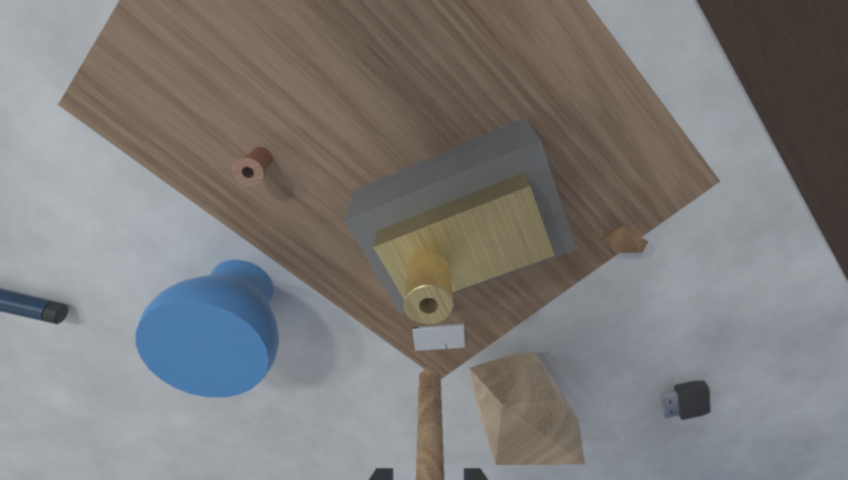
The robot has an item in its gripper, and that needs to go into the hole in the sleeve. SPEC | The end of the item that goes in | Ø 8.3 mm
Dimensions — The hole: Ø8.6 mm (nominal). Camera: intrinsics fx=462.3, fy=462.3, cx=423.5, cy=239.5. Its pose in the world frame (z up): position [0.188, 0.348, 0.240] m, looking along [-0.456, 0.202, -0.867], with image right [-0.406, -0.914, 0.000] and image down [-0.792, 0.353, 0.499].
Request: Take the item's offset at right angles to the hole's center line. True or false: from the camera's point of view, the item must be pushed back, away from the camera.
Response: False

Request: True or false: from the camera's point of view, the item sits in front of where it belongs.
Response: False

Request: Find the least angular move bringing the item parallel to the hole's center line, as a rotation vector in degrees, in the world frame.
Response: [-1, -4, 0]

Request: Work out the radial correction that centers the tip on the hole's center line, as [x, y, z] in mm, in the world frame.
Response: [4.6, -1.9, 0.0]

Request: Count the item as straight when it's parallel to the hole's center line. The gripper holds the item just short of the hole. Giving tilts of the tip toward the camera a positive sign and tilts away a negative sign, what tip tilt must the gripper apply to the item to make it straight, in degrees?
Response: +5°

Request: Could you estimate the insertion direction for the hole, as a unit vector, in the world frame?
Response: [0.00, 0.00, -1.00]
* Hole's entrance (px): [428, 305]
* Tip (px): [429, 368]
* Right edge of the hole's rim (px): [438, 305]
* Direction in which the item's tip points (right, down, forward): [0.01, -0.43, 0.90]
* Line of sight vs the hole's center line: 38°
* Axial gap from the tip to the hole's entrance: 32.2 mm
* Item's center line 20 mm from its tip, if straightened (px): [430, 411]
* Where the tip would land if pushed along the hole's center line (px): [428, 314]
